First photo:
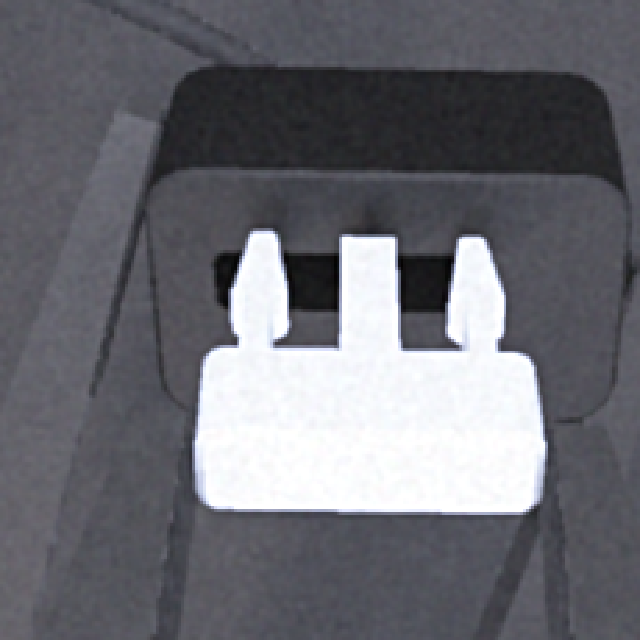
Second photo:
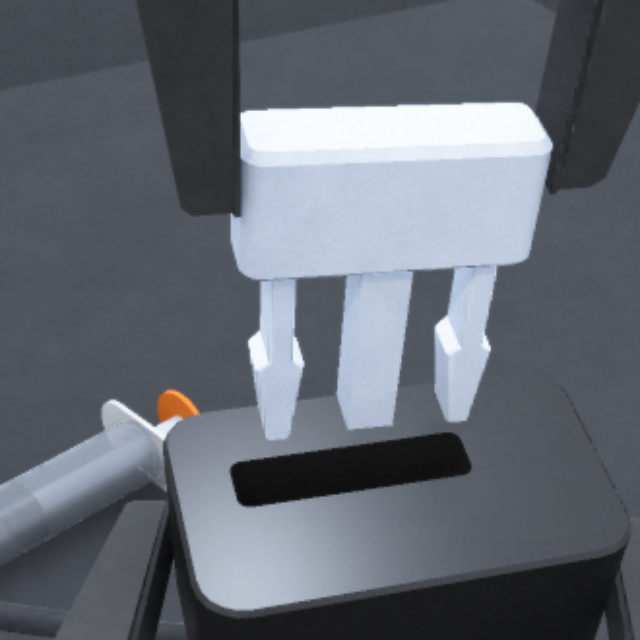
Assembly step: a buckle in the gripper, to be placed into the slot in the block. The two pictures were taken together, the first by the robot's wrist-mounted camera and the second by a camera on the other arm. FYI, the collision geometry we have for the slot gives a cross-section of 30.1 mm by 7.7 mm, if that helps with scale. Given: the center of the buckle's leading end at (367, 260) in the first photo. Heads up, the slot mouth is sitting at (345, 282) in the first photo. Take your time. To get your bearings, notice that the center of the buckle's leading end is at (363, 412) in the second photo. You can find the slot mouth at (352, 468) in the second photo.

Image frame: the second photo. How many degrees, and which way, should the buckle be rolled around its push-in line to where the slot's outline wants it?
2° counterclockwise.
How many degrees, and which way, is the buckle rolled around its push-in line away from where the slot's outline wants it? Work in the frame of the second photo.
2° clockwise.
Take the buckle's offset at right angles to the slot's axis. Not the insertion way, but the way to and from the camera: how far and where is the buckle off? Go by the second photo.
5.9 mm too far from the camera
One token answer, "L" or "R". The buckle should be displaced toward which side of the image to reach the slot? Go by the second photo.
L
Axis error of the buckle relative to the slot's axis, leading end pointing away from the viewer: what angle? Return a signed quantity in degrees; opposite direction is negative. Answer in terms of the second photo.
-1
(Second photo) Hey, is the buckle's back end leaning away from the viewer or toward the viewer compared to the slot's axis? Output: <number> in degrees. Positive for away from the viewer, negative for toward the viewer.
1
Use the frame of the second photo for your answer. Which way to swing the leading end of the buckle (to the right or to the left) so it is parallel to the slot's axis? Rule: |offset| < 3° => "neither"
neither
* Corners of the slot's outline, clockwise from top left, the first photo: (212, 251), (477, 255), (475, 313), (216, 309)
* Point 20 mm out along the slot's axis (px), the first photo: (340, 381)
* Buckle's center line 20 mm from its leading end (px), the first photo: (369, 359)
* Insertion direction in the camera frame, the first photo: [-0.03, -0.63, 0.78]
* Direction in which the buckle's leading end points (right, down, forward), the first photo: [-0.05, -0.63, 0.78]
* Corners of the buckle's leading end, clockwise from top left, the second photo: (257, 404), (454, 386), (468, 420), (266, 440)
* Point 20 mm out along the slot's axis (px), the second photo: (361, 347)
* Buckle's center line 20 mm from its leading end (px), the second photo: (378, 285)
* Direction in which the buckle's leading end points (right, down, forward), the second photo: [-0.12, 0.65, 0.75]
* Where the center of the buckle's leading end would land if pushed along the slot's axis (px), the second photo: (362, 435)
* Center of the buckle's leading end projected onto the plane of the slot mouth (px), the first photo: (368, 242)
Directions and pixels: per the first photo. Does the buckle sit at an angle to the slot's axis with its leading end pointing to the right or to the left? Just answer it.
Left
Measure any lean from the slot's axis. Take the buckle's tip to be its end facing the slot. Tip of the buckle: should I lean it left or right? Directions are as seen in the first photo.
Right.
